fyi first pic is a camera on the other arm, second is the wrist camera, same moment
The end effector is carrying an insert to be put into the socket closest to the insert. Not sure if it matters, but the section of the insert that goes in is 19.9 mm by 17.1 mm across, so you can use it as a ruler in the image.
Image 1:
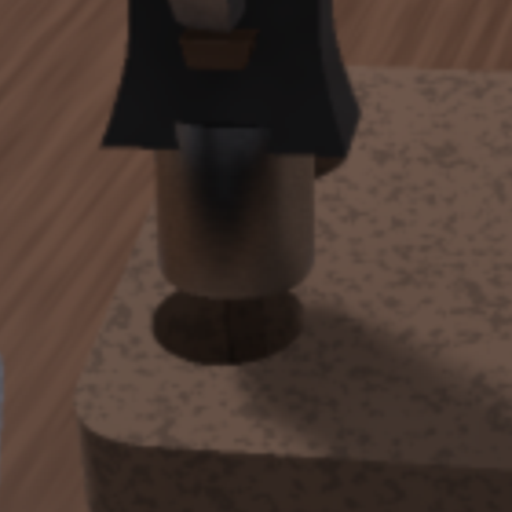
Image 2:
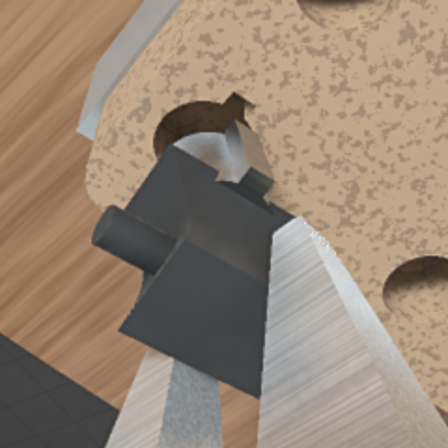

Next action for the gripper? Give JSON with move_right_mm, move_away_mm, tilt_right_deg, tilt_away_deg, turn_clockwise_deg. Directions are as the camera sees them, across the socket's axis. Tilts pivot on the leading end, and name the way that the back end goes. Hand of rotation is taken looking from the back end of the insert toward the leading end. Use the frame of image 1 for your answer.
{"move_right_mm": -1.3, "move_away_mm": 1.3, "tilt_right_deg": -3, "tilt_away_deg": -11, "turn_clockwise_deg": 2}
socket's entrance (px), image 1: x=228, y=319
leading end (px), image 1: x=236, y=268
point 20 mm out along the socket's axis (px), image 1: x=217, y=166
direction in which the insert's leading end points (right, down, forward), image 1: [0.00, 0.94, 0.33]
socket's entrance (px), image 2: x=203, y=145
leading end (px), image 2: x=206, y=178
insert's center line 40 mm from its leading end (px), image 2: x=235, y=312
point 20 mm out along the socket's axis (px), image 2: x=199, y=214
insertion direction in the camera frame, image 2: [0.00, -0.67, 0.75]
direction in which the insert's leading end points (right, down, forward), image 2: [-0.13, -0.54, 0.83]
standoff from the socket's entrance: 7.6 mm
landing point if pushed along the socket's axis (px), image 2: x=207, y=153
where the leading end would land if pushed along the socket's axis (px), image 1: x=240, y=325
